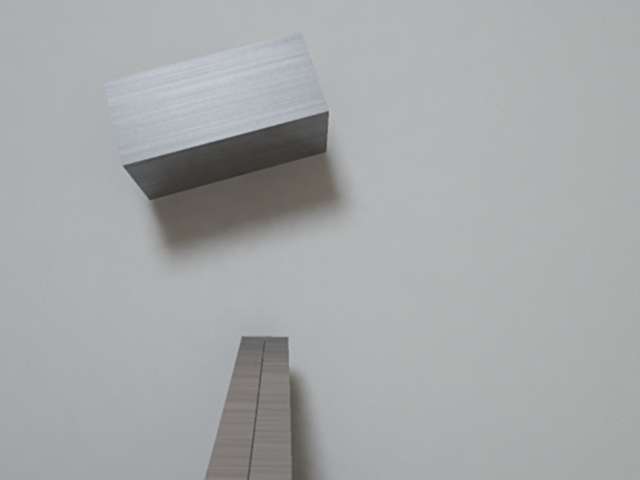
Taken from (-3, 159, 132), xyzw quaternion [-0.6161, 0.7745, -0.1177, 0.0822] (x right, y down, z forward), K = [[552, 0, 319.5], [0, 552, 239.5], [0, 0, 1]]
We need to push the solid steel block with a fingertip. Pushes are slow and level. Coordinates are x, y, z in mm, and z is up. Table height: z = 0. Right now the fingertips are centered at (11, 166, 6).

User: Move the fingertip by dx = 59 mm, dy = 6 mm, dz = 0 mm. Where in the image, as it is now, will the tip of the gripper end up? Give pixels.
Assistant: (195, 124)

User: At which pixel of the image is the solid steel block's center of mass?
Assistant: (222, 119)

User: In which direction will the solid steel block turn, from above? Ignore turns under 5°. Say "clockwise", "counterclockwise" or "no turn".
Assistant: clockwise
